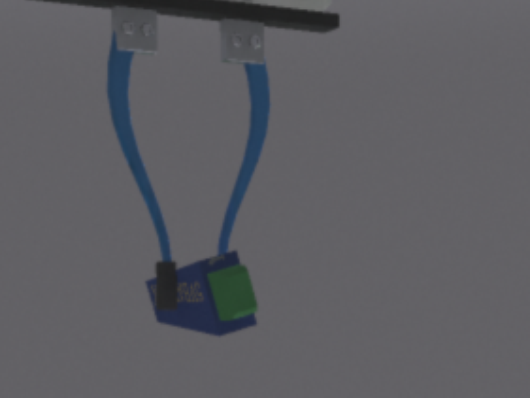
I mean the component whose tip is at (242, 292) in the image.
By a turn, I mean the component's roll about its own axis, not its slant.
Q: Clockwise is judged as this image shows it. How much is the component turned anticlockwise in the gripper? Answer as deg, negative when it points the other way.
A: 16
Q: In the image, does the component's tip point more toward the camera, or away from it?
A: toward
